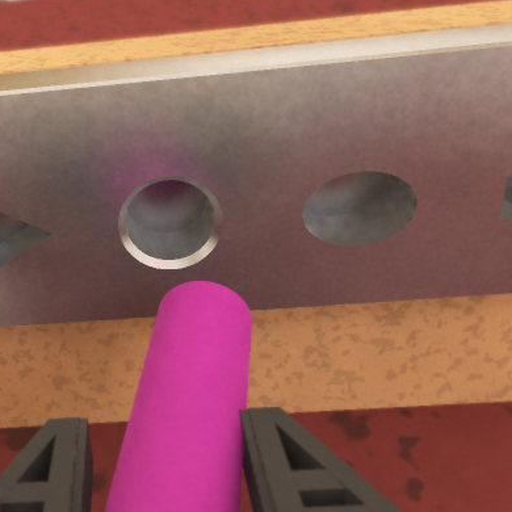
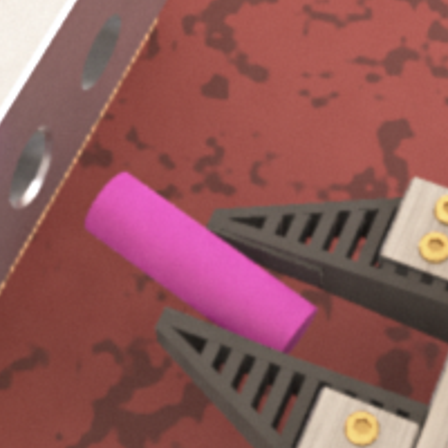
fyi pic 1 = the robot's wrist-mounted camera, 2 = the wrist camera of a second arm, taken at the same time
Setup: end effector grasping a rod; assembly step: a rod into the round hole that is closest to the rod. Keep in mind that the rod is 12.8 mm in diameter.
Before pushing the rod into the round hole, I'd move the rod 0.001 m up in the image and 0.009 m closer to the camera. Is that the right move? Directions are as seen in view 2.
Not yet. Tilt the rod's back end 14° up in the image, pivoting on its tip. Then make that move, and slide it straight in.

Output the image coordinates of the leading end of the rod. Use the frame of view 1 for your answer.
(204, 318)

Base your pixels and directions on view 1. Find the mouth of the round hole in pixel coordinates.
(170, 224)

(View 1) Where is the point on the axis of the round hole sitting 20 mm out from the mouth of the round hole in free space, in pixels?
(182, 297)

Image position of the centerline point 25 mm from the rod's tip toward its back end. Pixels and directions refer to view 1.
(178, 472)

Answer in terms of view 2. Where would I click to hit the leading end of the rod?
(107, 201)

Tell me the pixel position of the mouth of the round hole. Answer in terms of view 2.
(32, 167)

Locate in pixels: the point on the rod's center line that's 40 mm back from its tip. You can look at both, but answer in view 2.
(283, 328)

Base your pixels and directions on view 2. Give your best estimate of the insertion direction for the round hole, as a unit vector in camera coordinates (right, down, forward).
[-0.91, -0.36, 0.19]

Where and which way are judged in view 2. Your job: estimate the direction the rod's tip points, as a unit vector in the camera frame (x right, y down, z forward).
[-0.79, -0.57, 0.22]

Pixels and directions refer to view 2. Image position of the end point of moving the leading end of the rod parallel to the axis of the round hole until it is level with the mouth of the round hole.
(46, 177)

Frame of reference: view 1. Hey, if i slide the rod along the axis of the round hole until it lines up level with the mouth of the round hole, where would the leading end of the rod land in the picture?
(194, 271)
